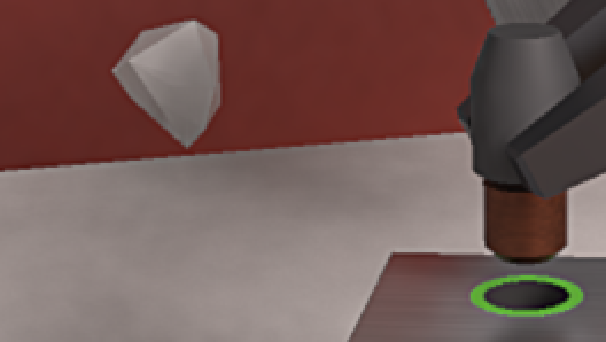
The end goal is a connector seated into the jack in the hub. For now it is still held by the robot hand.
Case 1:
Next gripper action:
It's lined up and straight, so push it straight in.
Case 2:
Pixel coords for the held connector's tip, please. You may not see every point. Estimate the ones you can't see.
[526, 254]
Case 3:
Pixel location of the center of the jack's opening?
[526, 295]
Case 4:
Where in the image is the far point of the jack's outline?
[526, 280]
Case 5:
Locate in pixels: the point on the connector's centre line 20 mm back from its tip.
[524, 128]
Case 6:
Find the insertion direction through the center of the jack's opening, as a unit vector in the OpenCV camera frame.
[0.00, 0.89, 0.45]
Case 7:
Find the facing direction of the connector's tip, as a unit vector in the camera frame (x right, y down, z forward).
[0.00, 0.89, 0.46]
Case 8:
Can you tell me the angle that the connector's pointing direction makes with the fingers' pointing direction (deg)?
63
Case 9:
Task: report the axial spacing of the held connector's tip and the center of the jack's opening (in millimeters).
7
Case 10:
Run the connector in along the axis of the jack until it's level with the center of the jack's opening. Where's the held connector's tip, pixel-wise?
[526, 295]
